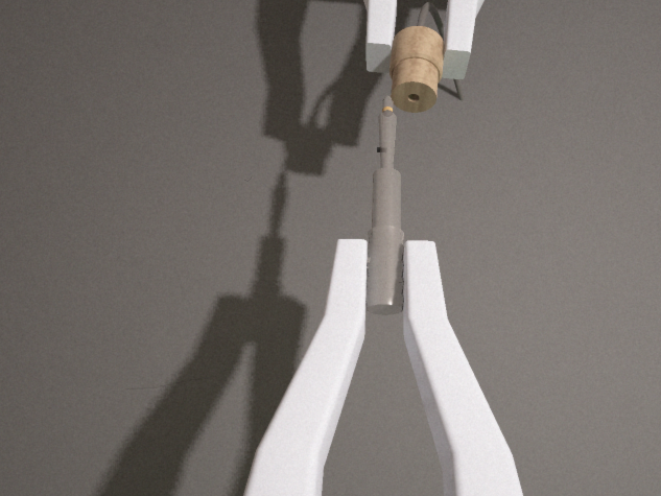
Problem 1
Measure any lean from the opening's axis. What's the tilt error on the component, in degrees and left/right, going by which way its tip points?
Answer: 4° left
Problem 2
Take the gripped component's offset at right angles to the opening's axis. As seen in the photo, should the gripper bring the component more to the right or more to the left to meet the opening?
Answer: It should bring it more to the right.
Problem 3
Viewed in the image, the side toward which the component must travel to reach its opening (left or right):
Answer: Right
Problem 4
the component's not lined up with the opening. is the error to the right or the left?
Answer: to the left
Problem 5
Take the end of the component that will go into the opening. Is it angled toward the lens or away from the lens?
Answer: Away from the lens
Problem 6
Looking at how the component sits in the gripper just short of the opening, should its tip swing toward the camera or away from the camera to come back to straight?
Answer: Its tip should swing 3° toward the camera.
